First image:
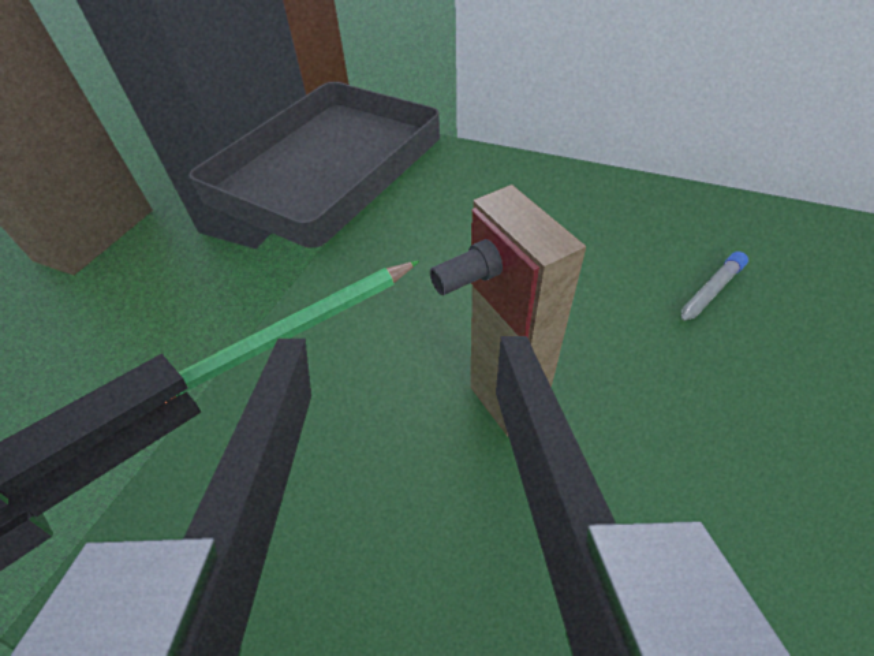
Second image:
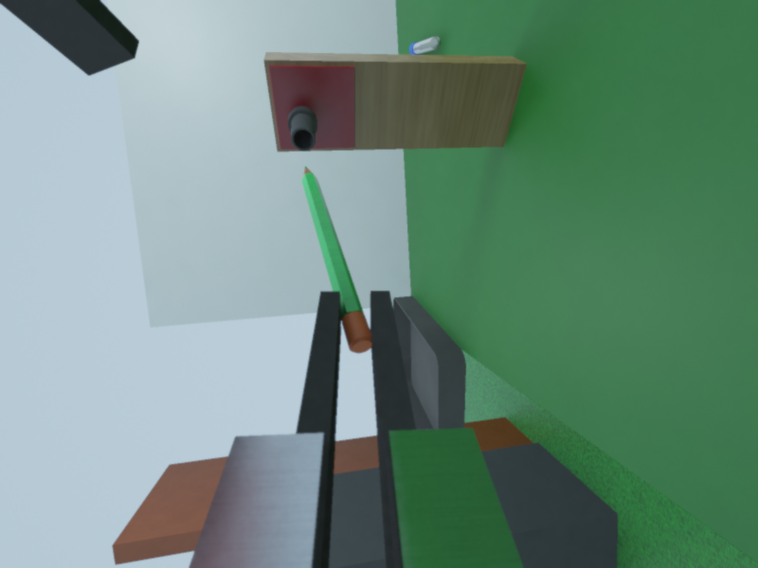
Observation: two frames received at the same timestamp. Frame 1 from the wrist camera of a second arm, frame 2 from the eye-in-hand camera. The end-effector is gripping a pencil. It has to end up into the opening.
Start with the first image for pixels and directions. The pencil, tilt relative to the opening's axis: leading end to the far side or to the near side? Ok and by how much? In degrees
Near side, 7 degrees

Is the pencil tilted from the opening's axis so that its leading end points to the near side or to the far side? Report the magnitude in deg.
Near side, 7 degrees

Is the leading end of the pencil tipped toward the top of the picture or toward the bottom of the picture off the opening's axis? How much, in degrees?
Up, 3 degrees

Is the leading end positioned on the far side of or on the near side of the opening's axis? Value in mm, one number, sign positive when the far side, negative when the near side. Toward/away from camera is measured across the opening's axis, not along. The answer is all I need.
11.1
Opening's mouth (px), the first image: (436, 282)
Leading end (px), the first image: (418, 261)
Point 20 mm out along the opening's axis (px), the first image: (398, 299)
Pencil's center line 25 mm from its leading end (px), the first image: (372, 284)
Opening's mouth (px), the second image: (303, 139)
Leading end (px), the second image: (305, 166)
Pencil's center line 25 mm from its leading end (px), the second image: (311, 187)
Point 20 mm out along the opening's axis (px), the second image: (303, 153)
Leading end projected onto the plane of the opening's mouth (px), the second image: (305, 166)
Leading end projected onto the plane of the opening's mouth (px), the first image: (419, 261)
